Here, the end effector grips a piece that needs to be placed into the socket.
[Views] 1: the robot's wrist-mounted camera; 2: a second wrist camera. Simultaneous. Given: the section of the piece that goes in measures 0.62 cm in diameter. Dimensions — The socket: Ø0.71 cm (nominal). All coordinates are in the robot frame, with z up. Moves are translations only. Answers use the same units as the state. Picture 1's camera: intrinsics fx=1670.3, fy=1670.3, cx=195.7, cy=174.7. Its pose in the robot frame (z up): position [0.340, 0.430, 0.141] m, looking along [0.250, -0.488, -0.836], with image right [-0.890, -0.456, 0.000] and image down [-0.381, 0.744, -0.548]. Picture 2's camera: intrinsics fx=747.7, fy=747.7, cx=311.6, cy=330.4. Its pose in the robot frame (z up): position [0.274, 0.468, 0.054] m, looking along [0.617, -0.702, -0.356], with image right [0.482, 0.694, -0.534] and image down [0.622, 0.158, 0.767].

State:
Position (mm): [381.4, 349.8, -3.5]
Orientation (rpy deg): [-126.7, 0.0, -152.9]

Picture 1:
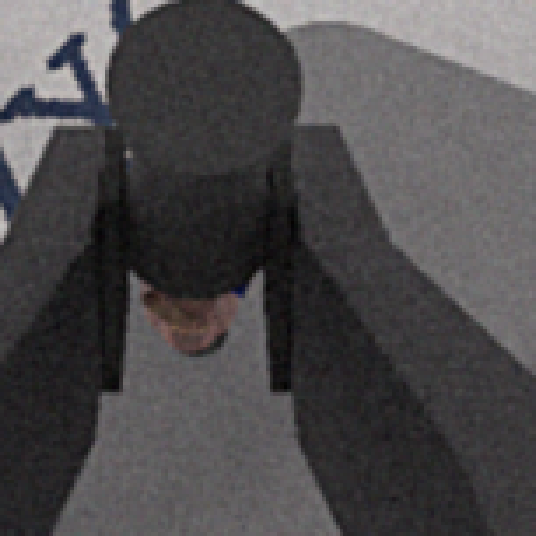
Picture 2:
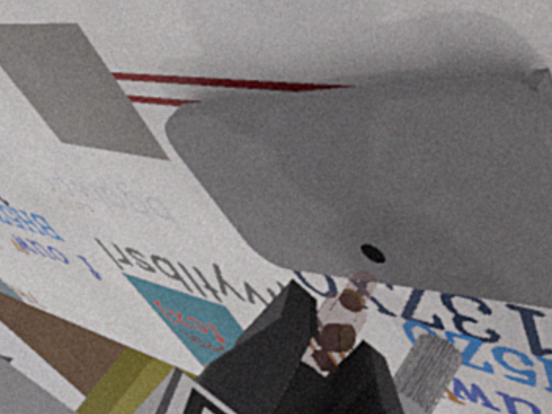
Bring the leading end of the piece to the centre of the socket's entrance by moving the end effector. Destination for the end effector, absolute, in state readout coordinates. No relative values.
[382.3, 345.8, -12.0]
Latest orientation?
[-126.7, 0.0, -152.9]
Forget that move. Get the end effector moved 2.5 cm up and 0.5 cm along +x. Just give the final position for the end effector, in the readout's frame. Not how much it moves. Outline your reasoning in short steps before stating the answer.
Now at [381.4, 349.8, -3.5]
Move by [5.0, 0.0, 25.0]
x: 381.4 + 5.0 = 386.4
y: 349.8 + 0.0 = 349.8
z: -3.5 + 25.0 = 21.5
Answer: [386.4, 349.8, 21.5]
